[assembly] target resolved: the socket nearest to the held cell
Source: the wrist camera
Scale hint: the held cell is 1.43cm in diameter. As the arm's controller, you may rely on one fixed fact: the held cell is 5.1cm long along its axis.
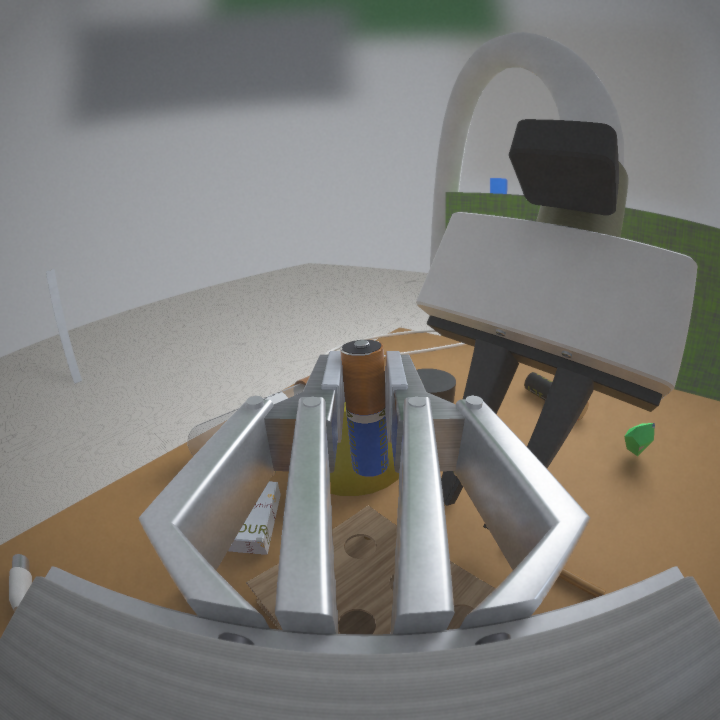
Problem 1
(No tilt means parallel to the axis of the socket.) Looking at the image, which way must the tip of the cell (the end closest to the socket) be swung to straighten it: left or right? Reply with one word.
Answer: left
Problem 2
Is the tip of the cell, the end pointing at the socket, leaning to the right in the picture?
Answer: Yes
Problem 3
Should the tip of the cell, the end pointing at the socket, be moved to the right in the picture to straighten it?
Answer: No
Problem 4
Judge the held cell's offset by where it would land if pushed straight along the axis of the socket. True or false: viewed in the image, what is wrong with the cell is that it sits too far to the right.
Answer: True
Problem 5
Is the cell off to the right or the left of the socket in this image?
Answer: The right
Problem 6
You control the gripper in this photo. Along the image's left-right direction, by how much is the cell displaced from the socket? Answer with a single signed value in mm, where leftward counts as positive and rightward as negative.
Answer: -5.5 mm
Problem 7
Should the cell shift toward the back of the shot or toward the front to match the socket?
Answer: Toward the front
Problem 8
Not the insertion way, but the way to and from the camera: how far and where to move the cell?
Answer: 6.4 mm closer to the camera
